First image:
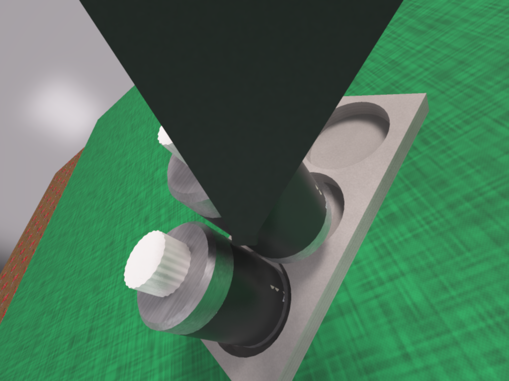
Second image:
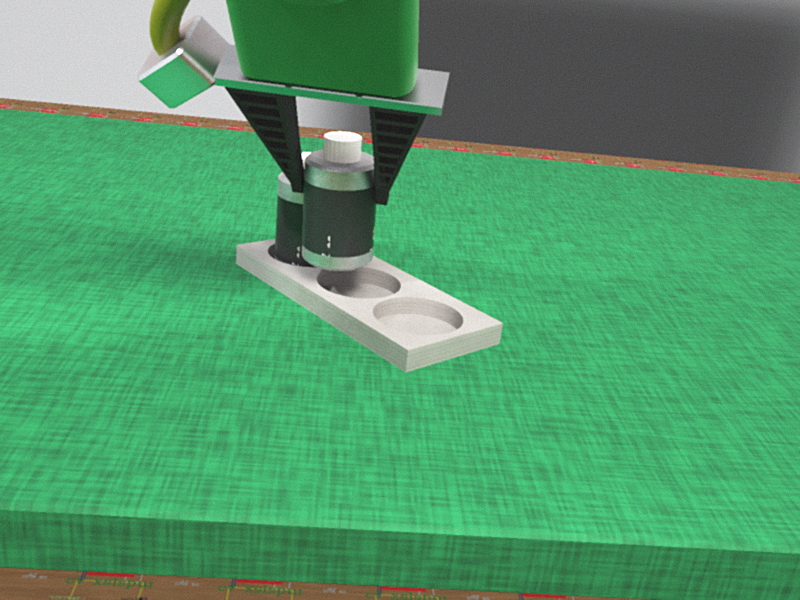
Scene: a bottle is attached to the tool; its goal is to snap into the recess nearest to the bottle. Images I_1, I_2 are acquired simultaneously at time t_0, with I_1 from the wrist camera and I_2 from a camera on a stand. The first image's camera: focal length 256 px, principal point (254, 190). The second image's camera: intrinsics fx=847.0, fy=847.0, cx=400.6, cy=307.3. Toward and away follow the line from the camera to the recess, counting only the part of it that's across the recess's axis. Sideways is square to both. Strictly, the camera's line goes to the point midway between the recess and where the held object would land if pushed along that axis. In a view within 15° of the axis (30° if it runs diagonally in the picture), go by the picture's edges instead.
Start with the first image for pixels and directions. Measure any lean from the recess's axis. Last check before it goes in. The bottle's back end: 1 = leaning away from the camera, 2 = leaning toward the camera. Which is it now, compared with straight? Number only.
2
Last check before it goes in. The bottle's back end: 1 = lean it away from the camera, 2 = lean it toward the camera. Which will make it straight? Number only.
1
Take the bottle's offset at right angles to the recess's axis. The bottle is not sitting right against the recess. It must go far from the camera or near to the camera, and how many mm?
Far from the camera, by 12.0 mm.
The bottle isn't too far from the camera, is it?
No, it isn't.
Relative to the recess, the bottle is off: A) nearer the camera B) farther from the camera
A
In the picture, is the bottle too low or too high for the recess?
It's too low in the picture.
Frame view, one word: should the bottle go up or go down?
up
